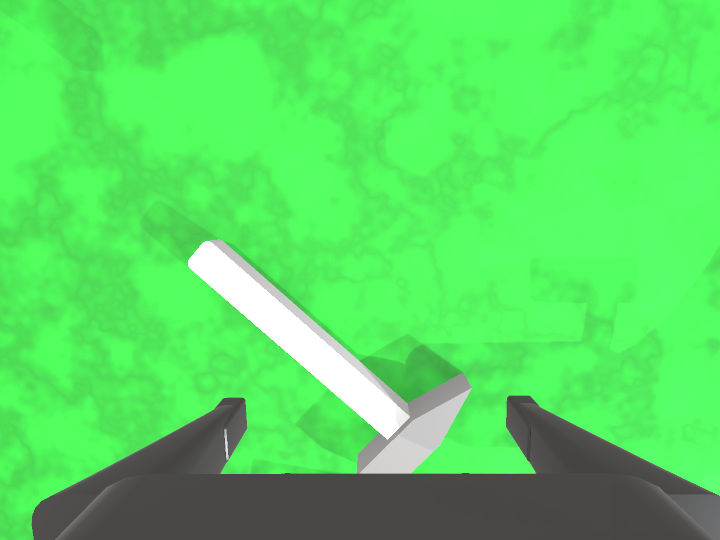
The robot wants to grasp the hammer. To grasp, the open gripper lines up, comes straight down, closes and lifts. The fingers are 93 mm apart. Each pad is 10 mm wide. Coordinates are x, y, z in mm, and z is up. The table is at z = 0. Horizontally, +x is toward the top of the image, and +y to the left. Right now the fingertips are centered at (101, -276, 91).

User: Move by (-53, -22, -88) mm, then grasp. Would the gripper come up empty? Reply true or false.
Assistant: false

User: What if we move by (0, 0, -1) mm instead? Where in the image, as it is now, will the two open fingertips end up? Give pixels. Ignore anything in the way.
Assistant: (248, 411) and (504, 409)

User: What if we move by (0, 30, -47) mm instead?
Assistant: (215, 364) and (407, 362)
